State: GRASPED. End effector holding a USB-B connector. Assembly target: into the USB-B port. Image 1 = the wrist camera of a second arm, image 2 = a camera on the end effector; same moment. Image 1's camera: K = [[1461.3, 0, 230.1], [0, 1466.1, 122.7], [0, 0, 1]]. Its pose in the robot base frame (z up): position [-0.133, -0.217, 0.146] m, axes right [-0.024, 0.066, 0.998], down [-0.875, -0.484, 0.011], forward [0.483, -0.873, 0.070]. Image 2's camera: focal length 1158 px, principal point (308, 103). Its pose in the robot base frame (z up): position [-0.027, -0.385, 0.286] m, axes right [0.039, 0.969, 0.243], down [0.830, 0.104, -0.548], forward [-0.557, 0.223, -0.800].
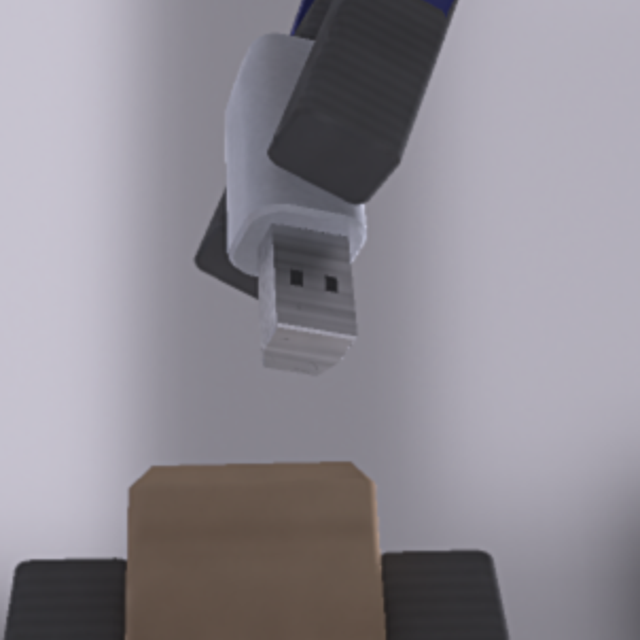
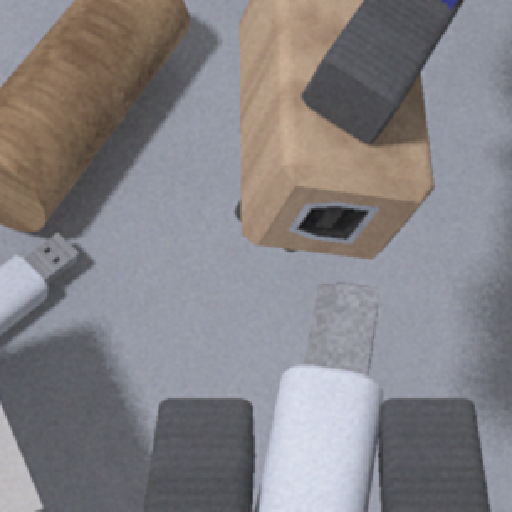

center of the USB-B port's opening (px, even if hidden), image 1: (258, 492)
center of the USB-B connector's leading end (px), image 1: (303, 352)
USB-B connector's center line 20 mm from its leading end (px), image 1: (293, 186)
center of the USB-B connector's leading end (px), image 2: (348, 299)
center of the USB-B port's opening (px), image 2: (331, 221)
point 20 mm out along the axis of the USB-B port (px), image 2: (339, 368)
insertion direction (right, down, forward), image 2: [-0.04, -0.83, 0.56]
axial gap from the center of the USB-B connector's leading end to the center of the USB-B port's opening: 13 mm
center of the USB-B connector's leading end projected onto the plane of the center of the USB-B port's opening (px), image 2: (342, 204)
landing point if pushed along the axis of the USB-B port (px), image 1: (309, 491)

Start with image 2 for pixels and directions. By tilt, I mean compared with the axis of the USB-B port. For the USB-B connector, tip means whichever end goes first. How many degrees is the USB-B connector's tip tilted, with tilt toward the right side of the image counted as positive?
12.0°

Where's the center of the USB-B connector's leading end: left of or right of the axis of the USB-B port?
right

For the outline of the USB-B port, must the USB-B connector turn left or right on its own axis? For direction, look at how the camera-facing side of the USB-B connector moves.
right

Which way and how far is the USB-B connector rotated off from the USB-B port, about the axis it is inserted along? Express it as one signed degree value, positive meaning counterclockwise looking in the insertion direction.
+19.5°

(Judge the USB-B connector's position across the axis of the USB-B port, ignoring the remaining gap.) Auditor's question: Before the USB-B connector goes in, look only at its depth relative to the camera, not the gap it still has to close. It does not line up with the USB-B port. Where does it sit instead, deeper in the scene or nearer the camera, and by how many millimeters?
Nearer the camera, 4 mm

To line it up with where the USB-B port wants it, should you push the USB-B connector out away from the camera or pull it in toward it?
Push out

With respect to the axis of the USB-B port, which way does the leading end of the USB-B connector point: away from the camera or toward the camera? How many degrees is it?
4.5° away

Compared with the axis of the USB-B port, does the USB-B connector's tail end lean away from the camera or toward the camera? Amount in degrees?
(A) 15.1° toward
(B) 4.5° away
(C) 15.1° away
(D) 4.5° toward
D
